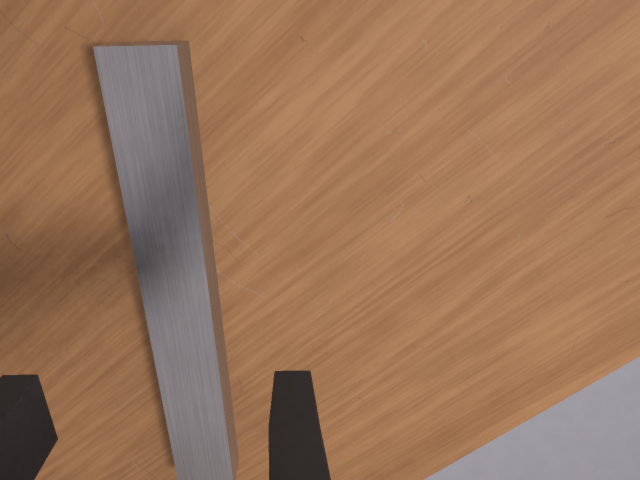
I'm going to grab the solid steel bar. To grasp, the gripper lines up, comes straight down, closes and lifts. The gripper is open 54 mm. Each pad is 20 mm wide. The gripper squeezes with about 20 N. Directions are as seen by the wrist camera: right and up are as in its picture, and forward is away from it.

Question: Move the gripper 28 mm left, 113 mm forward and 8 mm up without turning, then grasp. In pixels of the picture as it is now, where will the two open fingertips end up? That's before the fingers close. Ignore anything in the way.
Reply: (117, 310) and (236, 308)

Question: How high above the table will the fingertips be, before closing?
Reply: 9 mm

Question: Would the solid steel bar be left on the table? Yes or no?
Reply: No

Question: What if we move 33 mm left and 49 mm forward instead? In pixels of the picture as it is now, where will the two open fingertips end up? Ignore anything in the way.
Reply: (27, 360) and (190, 357)

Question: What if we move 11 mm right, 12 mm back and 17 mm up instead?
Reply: (71, 348) and (323, 344)
